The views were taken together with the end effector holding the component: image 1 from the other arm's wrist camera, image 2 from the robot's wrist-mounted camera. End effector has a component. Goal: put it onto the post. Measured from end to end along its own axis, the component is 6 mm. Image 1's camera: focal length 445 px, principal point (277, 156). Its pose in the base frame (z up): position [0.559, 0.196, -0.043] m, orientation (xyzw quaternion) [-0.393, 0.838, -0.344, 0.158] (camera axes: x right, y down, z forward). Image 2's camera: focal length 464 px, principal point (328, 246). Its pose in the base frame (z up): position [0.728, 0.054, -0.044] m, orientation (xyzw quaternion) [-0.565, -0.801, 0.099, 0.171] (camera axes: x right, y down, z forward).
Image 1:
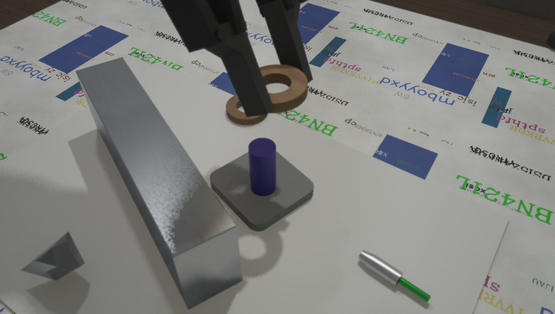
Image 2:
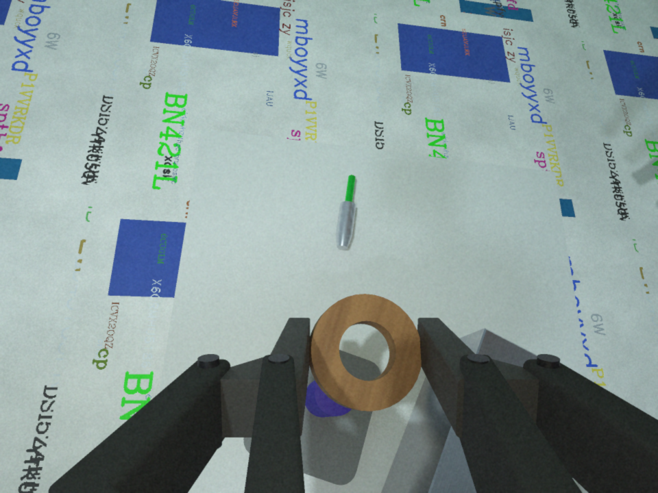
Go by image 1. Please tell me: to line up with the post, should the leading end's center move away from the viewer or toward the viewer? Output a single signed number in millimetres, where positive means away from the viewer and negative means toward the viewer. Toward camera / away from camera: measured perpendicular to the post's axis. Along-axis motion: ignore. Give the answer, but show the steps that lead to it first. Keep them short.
Leading end at (275, 93), post at (262, 147)
Gap along the axis ≈ 43.4 mm
Pushed straight on, it lands at (275, 153)
Its miss has a component of 6.2 px toward the viewer
Scale that way ≈ 1.2 px/mm
Offset = 6.2 / 1.2 = 5.2 mm
Answer: 5.2

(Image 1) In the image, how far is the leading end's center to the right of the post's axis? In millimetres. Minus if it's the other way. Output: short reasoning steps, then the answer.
Leading end at (275, 93), post at (262, 147)
Gap along the axis ≈ 43.4 mm
Pushed straight on, it lands at (275, 153)
Its miss has a component of 13.0 px to the right
Scale that way ≈ 1.72 px/mm
Offset = 13.0 / 1.72 = 7.6 mm
Answer: 7.6

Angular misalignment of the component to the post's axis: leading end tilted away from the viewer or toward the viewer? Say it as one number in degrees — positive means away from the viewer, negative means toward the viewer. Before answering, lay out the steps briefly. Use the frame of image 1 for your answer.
If it were straight, the component would be seen about 53° from end-on
It's seen about 53° from end-on
Its rear end leans 53 - 53 = 0°
Answer: 0
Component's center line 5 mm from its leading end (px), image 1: (274, 85)
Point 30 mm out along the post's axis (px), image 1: (261, 107)
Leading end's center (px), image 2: (362, 352)
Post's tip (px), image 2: (336, 393)
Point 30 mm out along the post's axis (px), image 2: (352, 387)
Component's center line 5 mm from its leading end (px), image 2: (366, 350)
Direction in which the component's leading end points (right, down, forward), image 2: [-0.19, 0.30, 0.94]
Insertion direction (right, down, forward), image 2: [-0.16, 0.35, 0.92]
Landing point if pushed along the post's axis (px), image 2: (336, 368)
